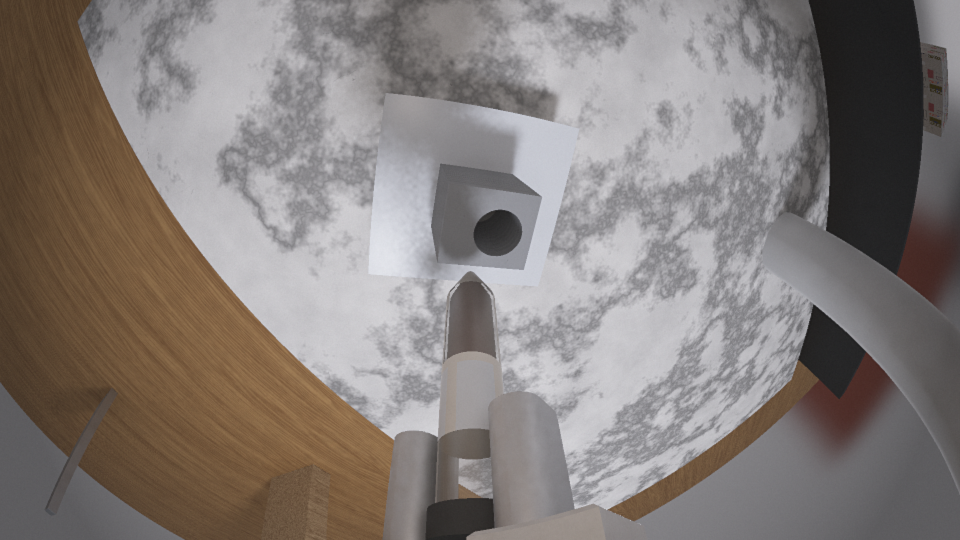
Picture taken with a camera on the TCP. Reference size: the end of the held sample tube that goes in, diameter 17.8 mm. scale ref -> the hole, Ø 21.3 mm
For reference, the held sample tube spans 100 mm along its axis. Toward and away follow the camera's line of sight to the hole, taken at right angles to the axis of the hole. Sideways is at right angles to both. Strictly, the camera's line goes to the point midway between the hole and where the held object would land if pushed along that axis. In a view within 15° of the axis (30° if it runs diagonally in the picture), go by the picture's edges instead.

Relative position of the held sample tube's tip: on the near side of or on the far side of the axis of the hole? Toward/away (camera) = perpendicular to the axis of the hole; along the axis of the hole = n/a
Far side
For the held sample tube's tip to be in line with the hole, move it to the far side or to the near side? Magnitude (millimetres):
Near side, 7 mm
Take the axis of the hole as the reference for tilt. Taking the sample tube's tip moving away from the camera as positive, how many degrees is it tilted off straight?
-2.2°
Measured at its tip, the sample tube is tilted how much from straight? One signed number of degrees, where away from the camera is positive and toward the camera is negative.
-2.2°
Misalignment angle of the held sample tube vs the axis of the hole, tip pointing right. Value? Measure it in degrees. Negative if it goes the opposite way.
10.9
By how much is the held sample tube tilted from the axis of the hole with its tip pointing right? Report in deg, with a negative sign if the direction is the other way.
10.9
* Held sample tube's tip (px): [470, 275]
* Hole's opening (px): [498, 233]
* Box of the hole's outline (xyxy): [473, 209, 522, 256]
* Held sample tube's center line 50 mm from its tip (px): [471, 372]
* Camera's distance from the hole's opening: 14.7 cm
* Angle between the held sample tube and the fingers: 0.0°
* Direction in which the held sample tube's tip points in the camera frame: [-0.03, -0.55, 0.84]
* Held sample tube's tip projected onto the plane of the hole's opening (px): [466, 264]
